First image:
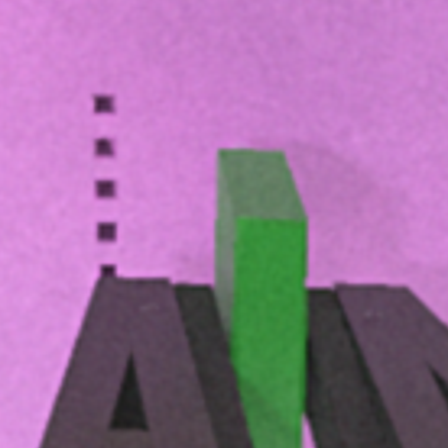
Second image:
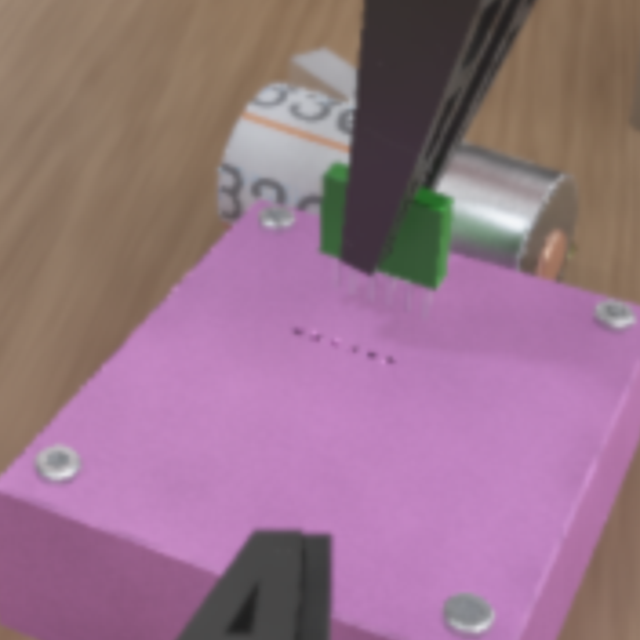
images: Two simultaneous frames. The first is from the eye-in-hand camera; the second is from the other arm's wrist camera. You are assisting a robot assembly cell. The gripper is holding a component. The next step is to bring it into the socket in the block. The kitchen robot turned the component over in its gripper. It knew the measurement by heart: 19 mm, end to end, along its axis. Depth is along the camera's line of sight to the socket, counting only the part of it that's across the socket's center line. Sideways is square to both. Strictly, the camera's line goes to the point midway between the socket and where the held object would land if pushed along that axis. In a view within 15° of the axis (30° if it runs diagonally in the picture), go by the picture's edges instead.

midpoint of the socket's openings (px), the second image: (344, 345)
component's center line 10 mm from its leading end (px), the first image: (252, 319)

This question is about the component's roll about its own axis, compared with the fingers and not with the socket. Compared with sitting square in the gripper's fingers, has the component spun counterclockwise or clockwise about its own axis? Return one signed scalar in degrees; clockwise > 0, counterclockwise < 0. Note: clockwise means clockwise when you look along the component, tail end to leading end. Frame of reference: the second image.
0
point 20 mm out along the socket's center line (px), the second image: (354, 212)

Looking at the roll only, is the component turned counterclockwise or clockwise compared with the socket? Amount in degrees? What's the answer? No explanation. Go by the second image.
3° clockwise

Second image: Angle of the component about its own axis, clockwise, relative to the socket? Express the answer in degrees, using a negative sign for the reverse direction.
3
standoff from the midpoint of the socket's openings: 3.0 mm
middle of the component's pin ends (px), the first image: (237, 256)
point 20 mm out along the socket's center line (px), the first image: (144, 333)

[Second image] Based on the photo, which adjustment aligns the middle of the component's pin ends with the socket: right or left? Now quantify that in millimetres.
4.1 mm left

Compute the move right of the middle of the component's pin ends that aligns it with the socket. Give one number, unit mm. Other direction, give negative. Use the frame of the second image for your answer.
-4.1
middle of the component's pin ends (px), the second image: (379, 301)
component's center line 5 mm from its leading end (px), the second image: (381, 271)
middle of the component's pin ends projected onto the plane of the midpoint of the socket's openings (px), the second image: (378, 320)

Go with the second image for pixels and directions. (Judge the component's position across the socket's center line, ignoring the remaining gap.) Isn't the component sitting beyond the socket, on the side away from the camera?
Yes

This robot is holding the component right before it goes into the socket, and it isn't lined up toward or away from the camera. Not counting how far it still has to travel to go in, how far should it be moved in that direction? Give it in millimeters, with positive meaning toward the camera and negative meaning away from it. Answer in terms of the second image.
+6.0 mm
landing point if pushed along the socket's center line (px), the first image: (229, 240)
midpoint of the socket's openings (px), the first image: (106, 211)
